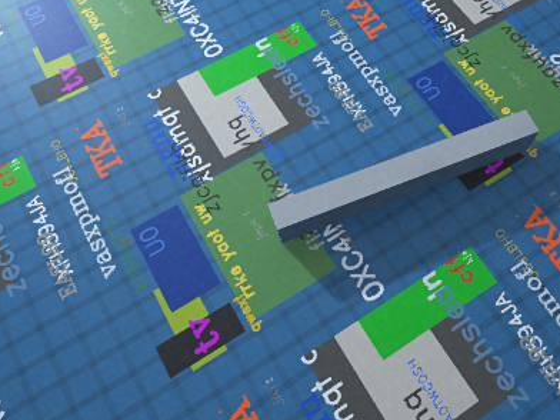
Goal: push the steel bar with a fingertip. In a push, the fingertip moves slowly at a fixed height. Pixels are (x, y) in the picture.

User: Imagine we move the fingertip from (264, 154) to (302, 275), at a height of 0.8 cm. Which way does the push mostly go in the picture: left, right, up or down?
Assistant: down

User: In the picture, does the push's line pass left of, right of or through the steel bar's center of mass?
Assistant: Left of it

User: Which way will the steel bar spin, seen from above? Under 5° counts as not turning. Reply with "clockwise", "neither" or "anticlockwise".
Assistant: anticlockwise
